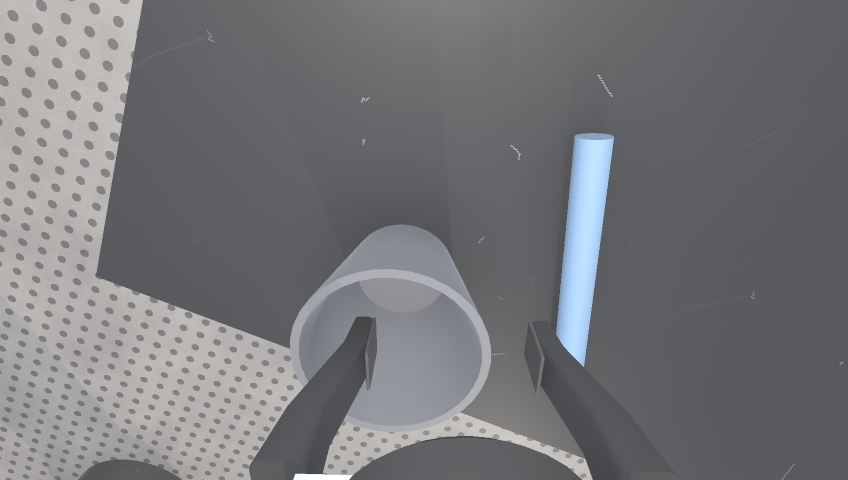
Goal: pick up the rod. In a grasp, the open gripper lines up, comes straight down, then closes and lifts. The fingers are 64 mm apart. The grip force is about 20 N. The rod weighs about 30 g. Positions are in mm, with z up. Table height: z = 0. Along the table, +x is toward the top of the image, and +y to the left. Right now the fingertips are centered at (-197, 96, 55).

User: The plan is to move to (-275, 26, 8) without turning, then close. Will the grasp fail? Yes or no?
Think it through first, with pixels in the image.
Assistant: Open fingertips: (508, 394) and (615, 397)
Their height above the table: 8 mm
Way in: clear.
The fingers overlap it by 9 mm from their tips.
Width at the pads: 16 mm
Once gripped, the pads press on it head-on.
Weight: about 30 g
Center of mass: (577, 284), 74 mm horizontally from the middle of where it's gripped
The pads can hold that.
Answer: No

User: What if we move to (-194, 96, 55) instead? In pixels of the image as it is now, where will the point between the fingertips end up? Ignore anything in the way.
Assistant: (451, 330)

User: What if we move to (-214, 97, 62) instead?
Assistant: (448, 377)

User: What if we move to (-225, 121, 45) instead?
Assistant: (397, 368)
